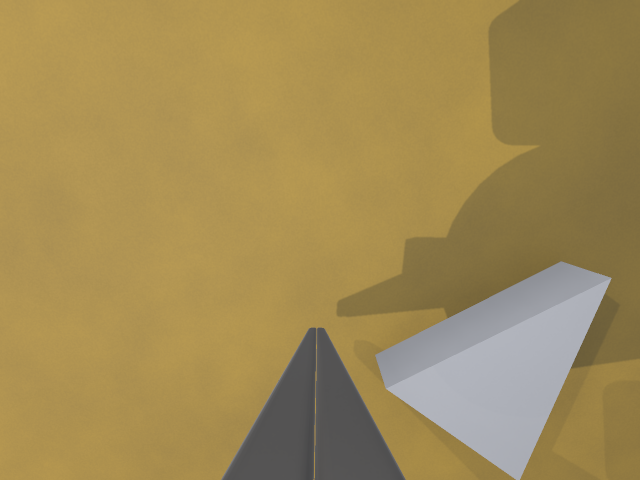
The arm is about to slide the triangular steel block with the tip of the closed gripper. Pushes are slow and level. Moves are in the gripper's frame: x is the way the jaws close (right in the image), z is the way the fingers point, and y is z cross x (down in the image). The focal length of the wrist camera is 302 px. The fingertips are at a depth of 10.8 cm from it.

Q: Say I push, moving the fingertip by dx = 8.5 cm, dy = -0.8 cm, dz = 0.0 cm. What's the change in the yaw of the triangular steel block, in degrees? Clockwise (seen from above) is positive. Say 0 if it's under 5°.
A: 17

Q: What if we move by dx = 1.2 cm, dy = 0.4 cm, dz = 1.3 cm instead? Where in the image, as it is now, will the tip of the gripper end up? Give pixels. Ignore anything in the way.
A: [345, 326]
